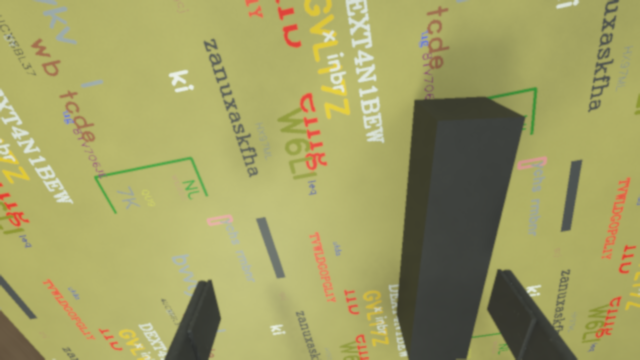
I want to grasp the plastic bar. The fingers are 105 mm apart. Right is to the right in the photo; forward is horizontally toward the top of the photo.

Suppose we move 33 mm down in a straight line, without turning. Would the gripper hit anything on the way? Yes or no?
Yes
